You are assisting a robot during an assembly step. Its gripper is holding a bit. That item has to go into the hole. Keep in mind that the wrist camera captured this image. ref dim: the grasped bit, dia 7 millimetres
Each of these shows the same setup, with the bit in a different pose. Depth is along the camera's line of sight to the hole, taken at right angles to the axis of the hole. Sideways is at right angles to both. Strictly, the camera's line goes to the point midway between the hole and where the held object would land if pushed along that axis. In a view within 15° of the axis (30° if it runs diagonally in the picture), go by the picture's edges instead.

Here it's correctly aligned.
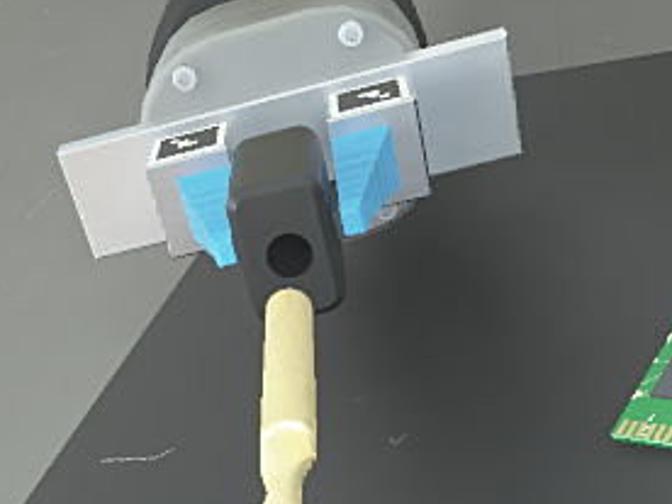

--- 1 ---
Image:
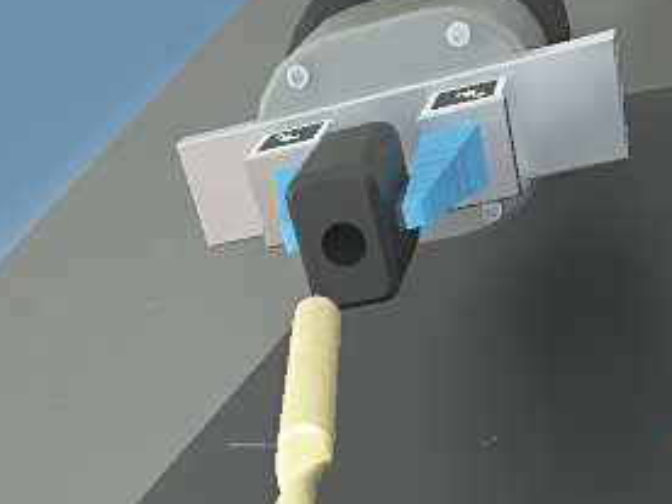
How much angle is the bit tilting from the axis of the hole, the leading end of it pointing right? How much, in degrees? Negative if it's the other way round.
-9
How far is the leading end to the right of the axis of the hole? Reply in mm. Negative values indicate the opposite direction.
1.5
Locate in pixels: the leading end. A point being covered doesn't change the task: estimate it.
(317, 316)
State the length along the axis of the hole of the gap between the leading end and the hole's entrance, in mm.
28.4 mm

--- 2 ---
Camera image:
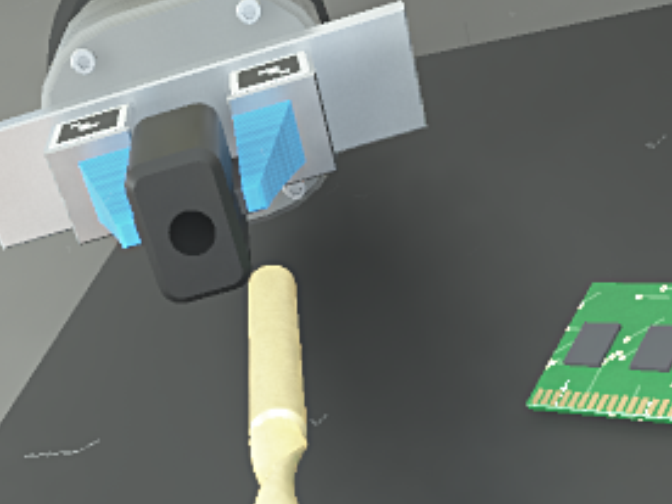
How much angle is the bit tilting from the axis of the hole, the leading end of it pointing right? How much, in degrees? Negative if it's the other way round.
2
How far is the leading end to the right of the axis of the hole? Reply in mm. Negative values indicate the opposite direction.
12.1
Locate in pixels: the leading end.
(271, 284)
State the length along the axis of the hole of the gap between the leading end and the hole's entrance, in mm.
21.6 mm

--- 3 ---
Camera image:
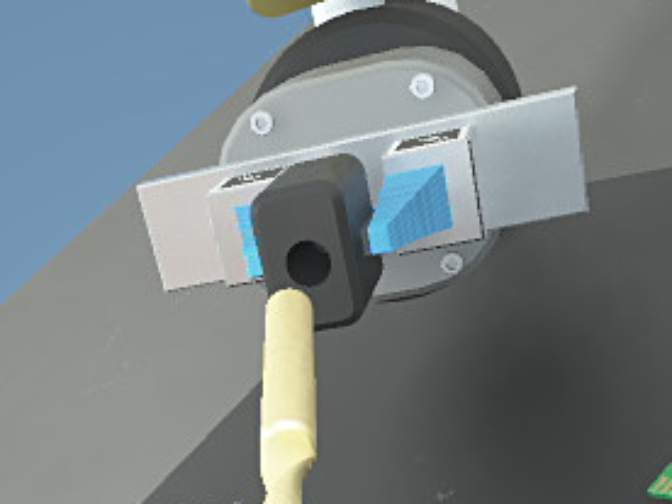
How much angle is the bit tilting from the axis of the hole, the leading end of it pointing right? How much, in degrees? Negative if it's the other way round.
-11
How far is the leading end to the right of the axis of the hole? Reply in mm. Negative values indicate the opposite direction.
1.0
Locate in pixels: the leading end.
(289, 308)
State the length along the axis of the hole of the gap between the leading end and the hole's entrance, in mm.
21.4 mm

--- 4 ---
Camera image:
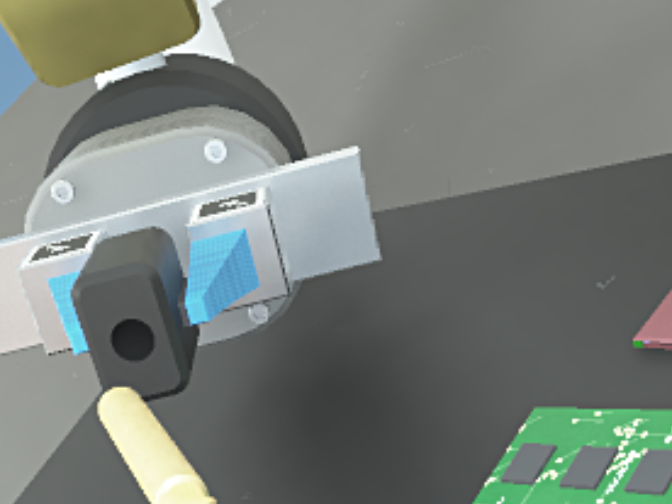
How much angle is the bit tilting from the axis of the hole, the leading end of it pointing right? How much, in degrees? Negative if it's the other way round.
-16
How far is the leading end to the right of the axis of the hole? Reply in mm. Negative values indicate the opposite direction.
1.6
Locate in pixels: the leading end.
(119, 407)
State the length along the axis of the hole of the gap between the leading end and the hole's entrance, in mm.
26.6 mm
